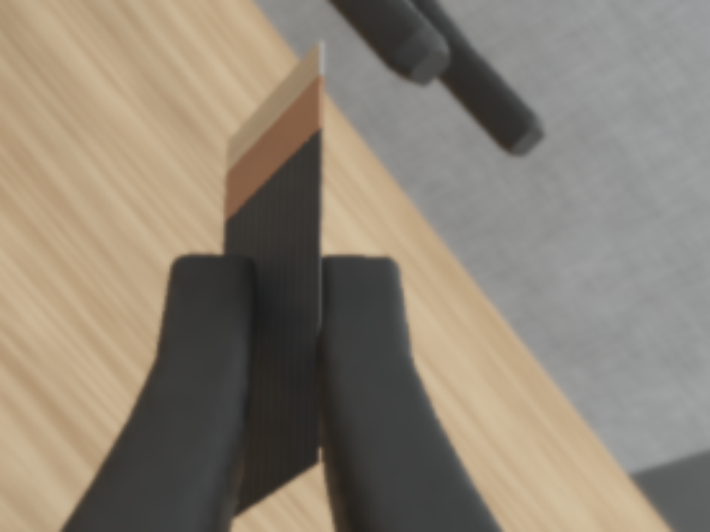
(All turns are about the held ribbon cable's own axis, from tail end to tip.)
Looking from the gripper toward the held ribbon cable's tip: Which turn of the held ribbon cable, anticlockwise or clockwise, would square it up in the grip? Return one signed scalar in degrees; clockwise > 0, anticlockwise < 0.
-29.7

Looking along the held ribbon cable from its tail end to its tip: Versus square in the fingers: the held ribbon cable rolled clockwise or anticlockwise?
Clockwise

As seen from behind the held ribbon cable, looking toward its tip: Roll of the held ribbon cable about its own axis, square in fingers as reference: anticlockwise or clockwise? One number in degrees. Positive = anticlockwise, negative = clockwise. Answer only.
-29.7

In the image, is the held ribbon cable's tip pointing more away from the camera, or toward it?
Away
